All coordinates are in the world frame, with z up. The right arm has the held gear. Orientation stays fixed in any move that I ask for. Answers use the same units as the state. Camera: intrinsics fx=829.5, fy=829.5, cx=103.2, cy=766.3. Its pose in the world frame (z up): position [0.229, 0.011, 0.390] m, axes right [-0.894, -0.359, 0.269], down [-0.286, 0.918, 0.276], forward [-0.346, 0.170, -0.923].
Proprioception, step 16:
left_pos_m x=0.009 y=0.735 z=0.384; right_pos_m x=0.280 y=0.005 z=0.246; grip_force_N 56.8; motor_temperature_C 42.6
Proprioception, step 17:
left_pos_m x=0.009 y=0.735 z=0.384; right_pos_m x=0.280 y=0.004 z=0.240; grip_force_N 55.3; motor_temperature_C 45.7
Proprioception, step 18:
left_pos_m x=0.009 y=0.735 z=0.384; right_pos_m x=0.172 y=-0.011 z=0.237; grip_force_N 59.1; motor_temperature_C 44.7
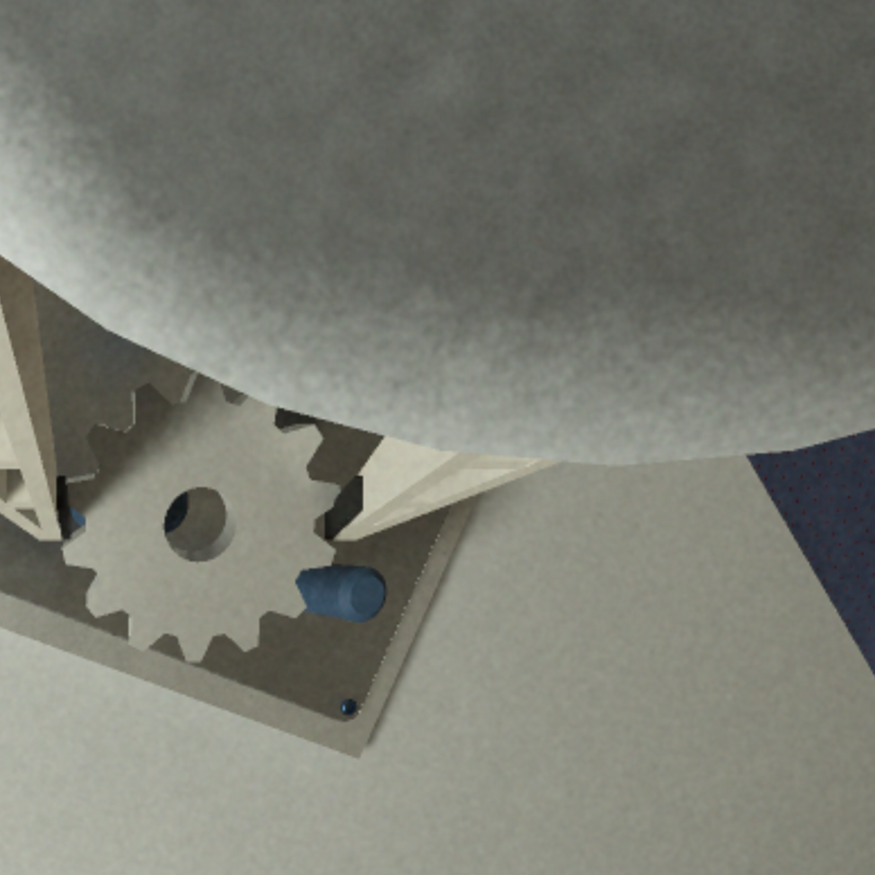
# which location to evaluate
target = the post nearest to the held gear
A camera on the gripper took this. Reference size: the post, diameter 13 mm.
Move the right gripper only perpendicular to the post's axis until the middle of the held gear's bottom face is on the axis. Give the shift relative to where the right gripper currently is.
x=0.003 y=-0.002 z=0.000
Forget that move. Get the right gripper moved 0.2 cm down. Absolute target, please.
x=0.172 y=-0.011 z=0.235
